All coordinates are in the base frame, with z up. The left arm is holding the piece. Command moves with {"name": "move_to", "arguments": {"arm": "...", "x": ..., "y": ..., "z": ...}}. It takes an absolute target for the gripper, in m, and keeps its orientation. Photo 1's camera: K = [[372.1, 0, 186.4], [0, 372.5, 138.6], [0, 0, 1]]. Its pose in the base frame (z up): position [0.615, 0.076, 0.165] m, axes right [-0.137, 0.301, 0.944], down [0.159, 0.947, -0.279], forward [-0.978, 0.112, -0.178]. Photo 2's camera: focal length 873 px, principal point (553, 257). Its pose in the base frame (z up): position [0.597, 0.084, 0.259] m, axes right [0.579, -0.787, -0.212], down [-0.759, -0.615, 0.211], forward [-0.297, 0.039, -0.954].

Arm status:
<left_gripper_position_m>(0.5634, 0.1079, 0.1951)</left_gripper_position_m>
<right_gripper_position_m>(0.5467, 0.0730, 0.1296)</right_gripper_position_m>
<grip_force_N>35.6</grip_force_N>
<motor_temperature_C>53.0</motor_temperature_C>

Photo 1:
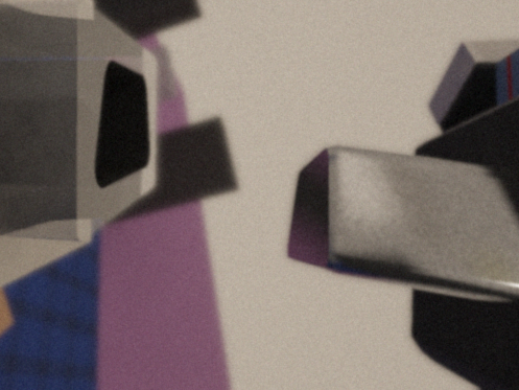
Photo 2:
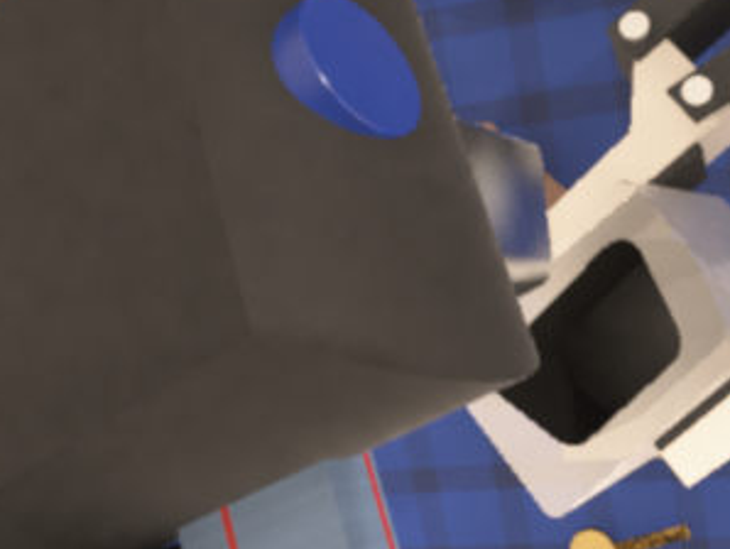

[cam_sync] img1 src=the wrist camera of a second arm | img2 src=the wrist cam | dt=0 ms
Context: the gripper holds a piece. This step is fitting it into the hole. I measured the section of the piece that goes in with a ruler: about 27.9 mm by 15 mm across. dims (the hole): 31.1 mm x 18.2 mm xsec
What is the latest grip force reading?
35.6 N

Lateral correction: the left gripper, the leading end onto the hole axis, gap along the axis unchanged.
{"name": "move_to", "arguments": {"arm": "left", "x": 0.5547, "y": 0.0976, "z": 0.1984}}
